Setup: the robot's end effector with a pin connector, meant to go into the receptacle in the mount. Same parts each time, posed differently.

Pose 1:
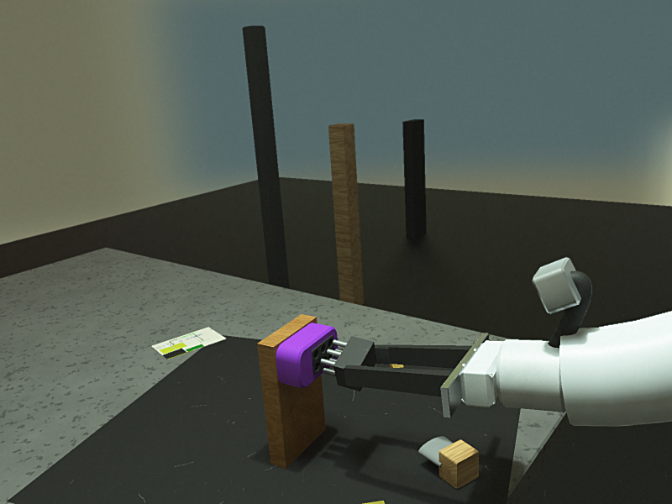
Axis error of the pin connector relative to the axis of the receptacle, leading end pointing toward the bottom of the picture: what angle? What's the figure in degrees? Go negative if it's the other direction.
-2.5
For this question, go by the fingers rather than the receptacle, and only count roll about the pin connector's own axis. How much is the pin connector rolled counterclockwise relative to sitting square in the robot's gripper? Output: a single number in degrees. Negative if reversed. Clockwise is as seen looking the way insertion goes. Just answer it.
25.1
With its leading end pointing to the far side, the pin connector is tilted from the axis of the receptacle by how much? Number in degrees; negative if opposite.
-5.1
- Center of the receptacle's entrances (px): [324, 354]
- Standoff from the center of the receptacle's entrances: 3.4 mm

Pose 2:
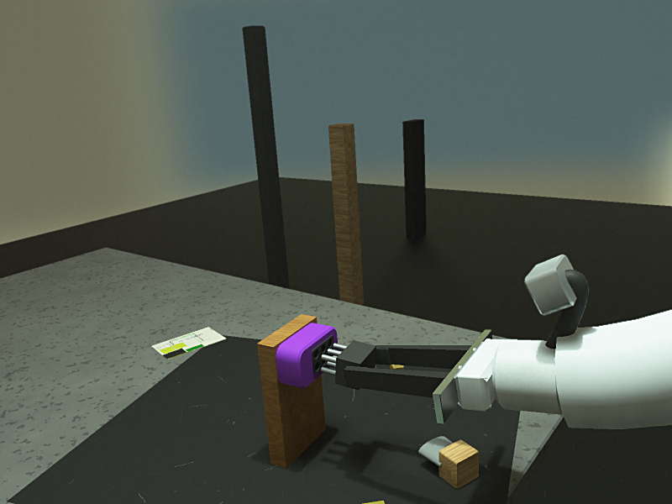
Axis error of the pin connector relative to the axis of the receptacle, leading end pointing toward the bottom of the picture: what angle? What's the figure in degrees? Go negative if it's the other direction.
-2.2
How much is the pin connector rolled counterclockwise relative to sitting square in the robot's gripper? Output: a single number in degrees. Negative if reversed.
-0.3
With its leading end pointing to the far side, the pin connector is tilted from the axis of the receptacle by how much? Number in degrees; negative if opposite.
-7.9
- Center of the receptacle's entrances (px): [324, 354]
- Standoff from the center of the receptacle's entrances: 5.9 mm

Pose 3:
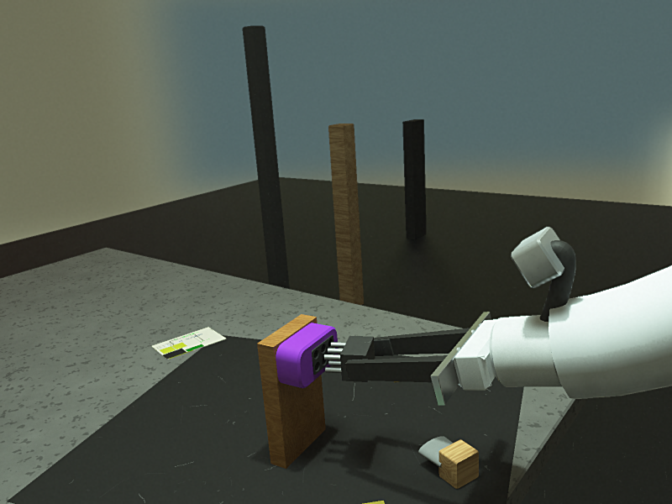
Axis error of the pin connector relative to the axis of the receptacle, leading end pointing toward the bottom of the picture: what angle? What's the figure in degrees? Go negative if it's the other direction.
9.3
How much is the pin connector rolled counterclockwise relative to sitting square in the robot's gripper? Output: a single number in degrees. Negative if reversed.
0.1
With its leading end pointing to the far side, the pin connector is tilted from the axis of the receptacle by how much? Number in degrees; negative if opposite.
-14.1
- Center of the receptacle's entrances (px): [324, 354]
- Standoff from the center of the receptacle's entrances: 6.6 mm

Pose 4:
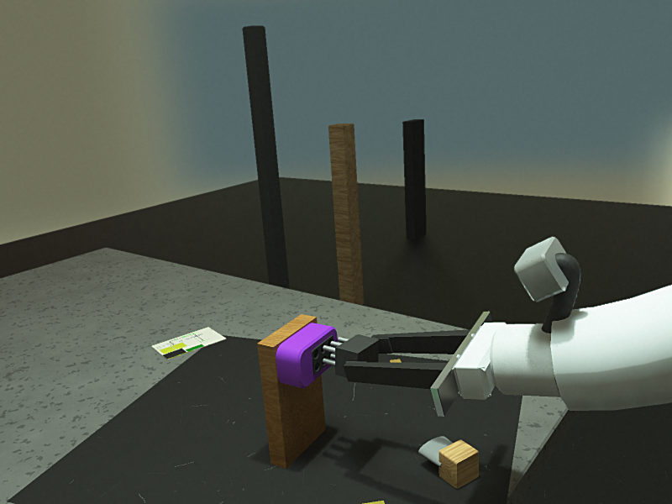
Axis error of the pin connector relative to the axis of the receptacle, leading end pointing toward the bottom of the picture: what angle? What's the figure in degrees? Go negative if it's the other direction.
-2.8
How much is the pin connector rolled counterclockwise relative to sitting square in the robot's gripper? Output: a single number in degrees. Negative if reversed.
-9.7
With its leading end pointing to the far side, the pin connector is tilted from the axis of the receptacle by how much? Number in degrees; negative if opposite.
1.1
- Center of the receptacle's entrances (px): [324, 354]
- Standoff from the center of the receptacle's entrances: 5.8 mm

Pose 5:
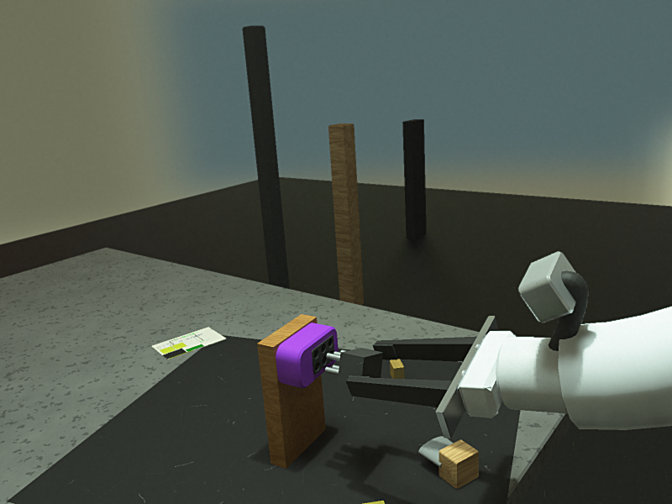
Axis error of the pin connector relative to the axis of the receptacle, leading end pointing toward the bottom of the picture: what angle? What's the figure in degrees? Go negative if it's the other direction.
0.0
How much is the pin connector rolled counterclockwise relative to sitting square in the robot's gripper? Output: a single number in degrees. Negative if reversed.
-29.1
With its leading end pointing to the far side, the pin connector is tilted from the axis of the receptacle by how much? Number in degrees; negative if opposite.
0.0
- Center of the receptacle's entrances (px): [324, 354]
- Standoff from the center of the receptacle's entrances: 13.6 mm

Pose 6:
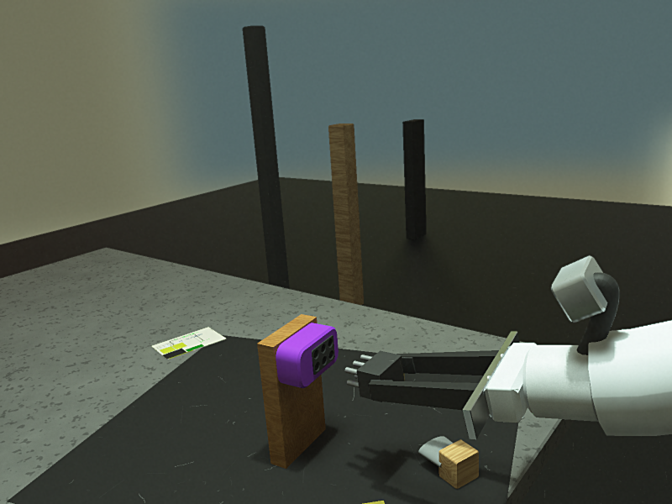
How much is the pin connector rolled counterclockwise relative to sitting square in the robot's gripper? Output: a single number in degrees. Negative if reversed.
-0.1
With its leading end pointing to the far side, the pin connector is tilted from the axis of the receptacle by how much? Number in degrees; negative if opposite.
6.2
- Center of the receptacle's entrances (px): [324, 354]
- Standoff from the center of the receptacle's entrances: 30.1 mm

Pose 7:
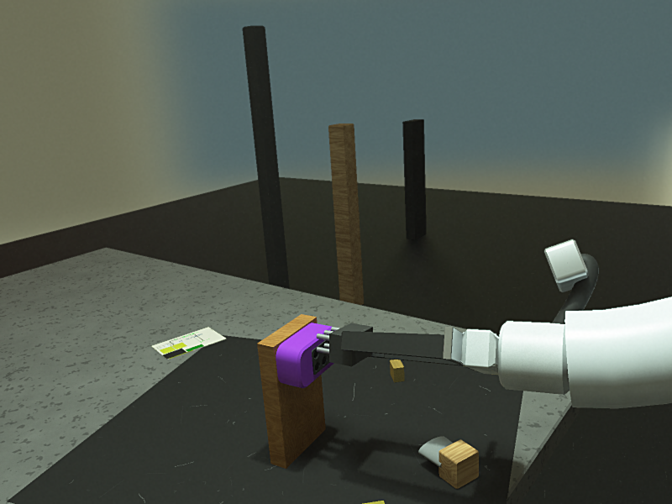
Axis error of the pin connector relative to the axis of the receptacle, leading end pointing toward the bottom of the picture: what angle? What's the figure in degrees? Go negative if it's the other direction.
0.6
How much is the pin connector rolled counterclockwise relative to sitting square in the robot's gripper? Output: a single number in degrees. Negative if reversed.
23.3
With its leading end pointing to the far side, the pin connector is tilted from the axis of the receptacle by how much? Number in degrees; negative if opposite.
0.7
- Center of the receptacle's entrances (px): [324, 354]
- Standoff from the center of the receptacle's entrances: 2.9 mm

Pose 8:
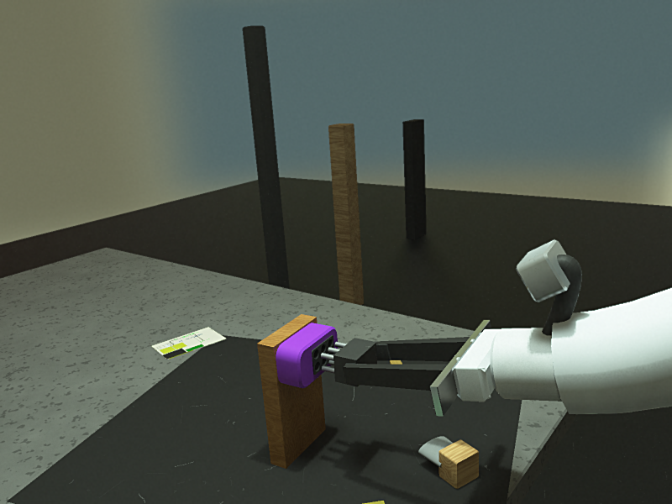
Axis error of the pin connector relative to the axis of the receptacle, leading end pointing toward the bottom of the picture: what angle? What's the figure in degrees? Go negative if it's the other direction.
0.0
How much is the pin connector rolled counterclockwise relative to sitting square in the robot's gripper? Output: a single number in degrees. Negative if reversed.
0.0
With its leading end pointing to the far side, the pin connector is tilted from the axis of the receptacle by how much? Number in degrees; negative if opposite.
0.0
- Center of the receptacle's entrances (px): [324, 354]
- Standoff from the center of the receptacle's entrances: 5.9 mm
